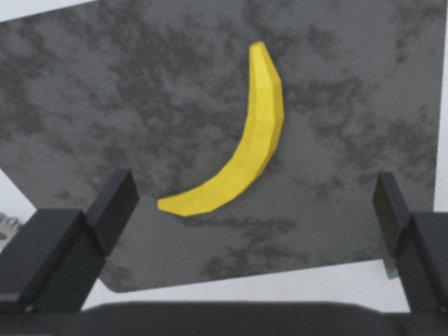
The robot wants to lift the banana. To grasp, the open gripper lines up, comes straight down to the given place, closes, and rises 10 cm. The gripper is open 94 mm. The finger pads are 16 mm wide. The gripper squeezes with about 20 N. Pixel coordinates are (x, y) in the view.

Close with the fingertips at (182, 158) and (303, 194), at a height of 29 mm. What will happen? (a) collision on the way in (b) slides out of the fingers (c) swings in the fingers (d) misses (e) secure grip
d
